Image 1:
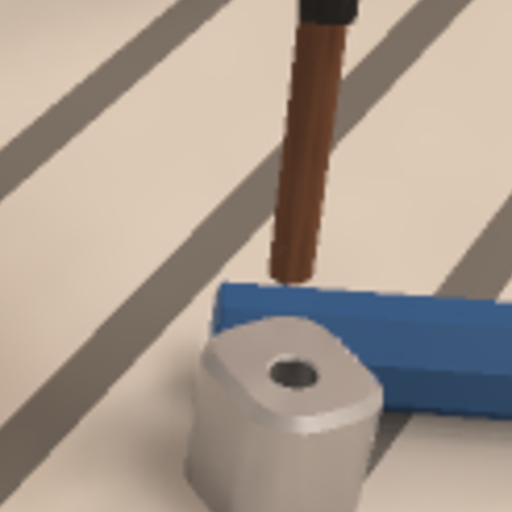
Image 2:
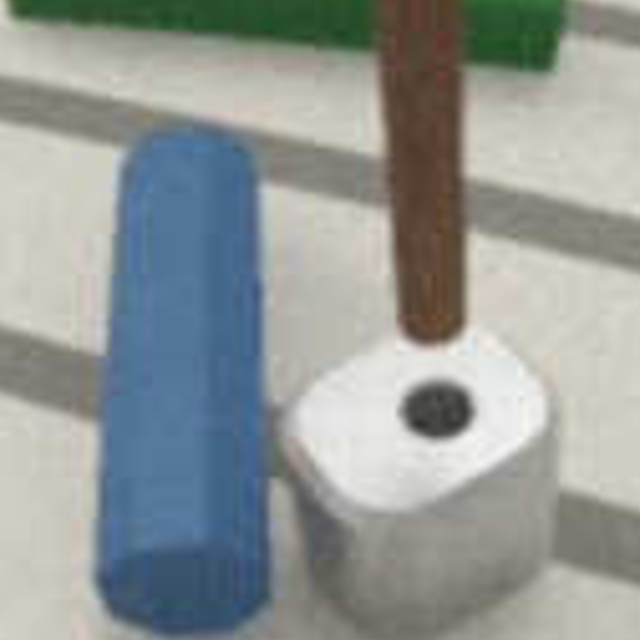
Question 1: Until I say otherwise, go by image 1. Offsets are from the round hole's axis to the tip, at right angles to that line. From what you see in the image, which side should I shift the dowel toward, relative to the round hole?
The right

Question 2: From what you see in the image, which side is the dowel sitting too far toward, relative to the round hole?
The left

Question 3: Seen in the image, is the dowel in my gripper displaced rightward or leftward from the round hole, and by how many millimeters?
Leftward, 3 mm

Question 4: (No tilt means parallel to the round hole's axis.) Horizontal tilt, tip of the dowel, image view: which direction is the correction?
Left
